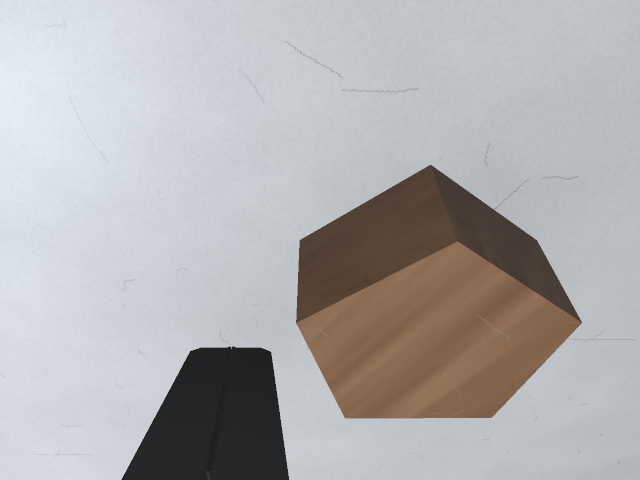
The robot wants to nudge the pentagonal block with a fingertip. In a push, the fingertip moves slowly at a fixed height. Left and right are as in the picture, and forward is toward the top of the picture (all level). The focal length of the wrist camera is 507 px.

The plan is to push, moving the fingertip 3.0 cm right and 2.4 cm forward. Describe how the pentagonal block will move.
It slides, and turns clockwise by about 35° (seen from above).
